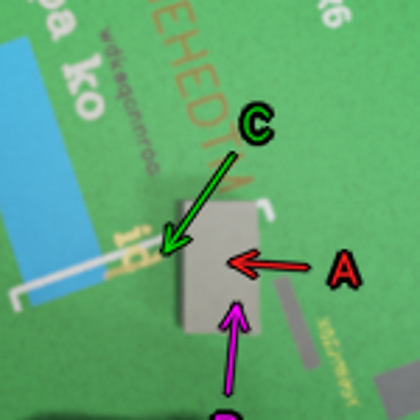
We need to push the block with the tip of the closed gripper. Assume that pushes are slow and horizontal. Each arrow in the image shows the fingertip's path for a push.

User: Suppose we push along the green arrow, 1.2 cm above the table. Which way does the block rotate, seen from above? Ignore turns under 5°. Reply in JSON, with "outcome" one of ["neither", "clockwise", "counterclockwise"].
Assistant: {"outcome": "counterclockwise"}
